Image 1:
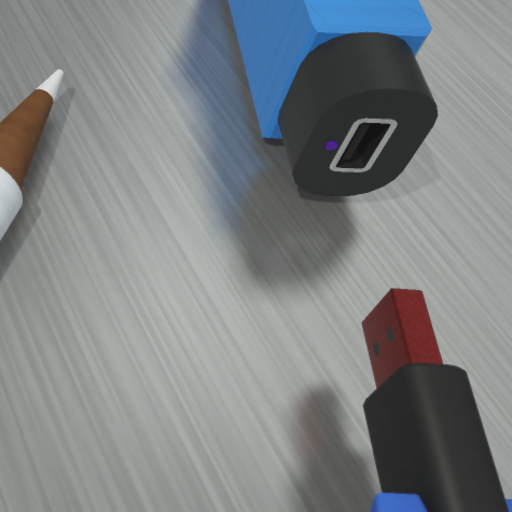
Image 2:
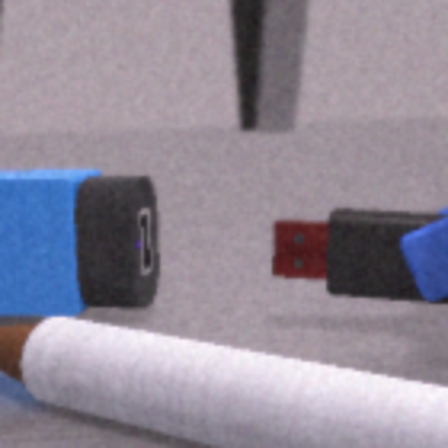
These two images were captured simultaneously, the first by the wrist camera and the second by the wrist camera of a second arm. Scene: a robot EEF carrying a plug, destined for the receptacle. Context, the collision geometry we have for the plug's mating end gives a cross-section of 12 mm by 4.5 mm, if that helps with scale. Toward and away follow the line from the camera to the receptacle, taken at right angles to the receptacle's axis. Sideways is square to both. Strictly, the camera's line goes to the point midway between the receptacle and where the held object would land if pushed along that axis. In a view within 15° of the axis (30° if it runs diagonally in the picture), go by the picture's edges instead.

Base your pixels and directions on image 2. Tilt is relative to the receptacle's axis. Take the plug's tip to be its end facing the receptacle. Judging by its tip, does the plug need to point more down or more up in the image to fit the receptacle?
down

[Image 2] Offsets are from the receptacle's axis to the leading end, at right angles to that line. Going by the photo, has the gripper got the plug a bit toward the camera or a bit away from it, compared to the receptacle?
A bit toward the camera, 3.9 mm.

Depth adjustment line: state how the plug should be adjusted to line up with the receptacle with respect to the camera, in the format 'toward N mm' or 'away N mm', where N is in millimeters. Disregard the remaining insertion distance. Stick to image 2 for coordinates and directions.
away 3.9 mm

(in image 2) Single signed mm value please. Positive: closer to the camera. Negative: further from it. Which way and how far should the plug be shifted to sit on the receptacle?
-3.9

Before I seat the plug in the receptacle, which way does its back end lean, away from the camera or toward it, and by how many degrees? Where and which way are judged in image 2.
Toward the camera, by 2 degrees.

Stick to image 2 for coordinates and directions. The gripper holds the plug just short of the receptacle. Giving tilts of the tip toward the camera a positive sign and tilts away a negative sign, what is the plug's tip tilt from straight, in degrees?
-2°

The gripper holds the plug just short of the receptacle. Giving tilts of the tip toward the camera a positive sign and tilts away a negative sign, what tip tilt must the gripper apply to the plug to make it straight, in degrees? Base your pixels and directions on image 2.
+2°

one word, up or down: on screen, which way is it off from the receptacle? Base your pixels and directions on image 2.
down

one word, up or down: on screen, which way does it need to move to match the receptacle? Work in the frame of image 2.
up

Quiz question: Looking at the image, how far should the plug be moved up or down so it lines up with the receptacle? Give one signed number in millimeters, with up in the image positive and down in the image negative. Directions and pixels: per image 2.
+0.9 mm
